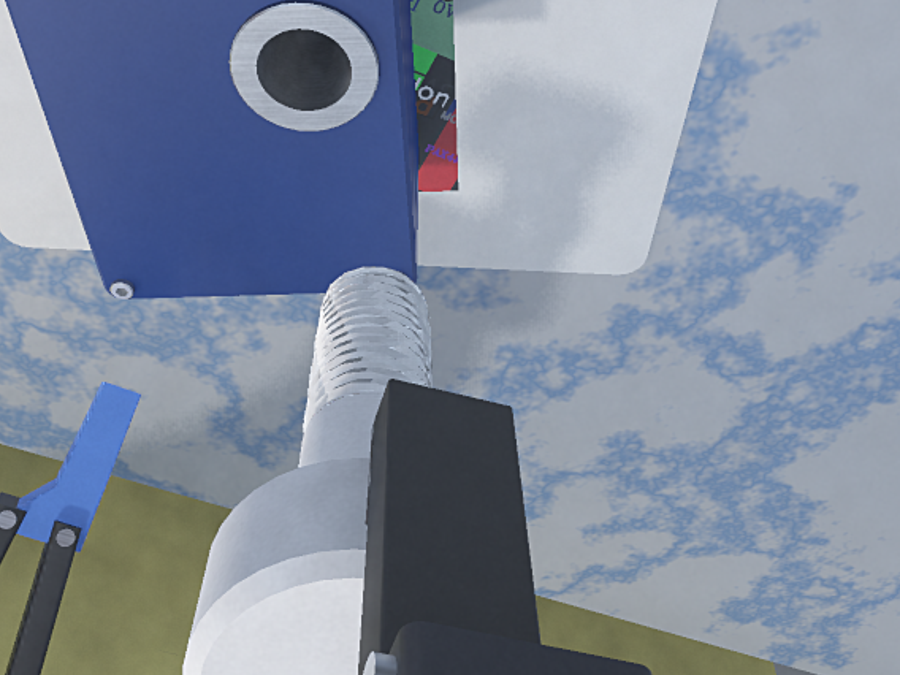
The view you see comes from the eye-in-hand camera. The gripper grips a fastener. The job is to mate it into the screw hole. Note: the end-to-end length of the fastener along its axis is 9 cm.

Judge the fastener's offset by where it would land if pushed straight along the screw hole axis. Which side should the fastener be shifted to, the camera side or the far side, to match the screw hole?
The camera side, 5.6 mm.

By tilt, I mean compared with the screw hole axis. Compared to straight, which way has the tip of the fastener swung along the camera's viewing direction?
Away from the camera

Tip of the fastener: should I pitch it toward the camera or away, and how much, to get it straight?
Toward, 18°

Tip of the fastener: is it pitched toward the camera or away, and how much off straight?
Away, 18°

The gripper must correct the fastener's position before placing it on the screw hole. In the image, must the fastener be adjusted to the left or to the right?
To the left

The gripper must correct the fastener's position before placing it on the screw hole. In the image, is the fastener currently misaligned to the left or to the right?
To the right

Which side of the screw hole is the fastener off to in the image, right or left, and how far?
Right, 18.5 mm
